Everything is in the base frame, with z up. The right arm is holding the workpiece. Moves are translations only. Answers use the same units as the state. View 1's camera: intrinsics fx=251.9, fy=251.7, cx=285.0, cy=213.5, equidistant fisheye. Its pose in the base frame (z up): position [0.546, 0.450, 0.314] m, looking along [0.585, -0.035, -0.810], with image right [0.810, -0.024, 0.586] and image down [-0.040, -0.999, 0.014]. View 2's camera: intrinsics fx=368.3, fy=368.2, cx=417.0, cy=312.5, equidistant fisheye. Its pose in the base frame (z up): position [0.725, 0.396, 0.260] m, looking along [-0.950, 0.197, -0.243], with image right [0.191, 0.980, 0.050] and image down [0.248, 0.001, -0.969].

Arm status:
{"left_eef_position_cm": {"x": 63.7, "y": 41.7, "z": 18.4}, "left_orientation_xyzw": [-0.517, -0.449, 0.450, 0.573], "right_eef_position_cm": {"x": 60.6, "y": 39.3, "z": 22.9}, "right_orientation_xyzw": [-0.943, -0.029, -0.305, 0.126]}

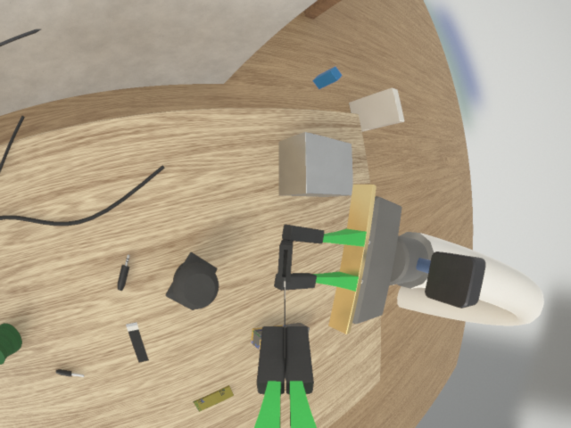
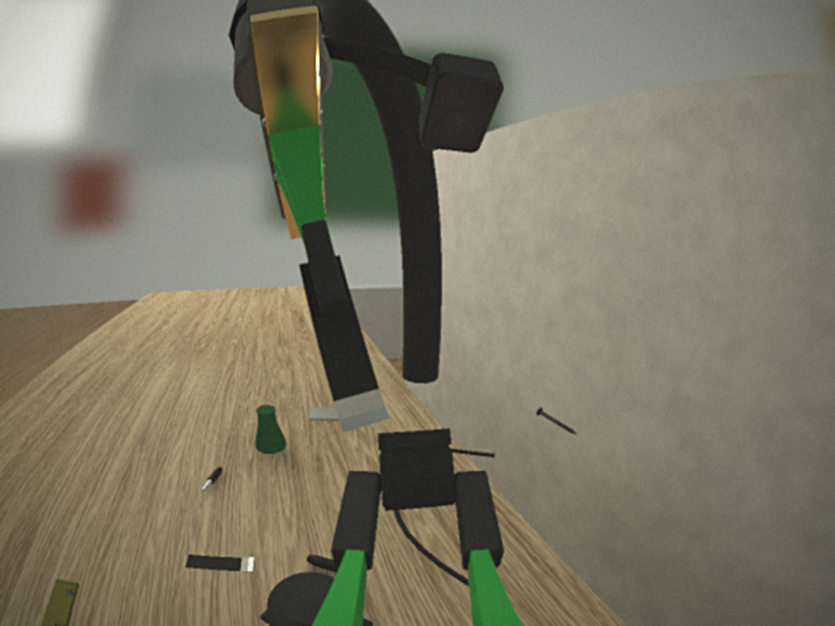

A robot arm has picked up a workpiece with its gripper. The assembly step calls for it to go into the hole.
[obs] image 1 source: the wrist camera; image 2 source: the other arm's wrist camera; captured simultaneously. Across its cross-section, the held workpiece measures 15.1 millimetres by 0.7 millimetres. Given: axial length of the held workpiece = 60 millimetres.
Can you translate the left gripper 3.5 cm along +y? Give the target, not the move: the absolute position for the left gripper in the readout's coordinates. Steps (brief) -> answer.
Now at {"x": 63.7, "y": 41.7, "z": 18.4}
Move by {"x": 0.0, "y": 3.5, "z": 0.0}
x: 63.7 + 0.0 = 63.7
y: 41.7 + 3.5 = 45.2
z: 18.4 + 0.0 = 18.4
Answer: {"x": 63.7, "y": 45.2, "z": 18.4}
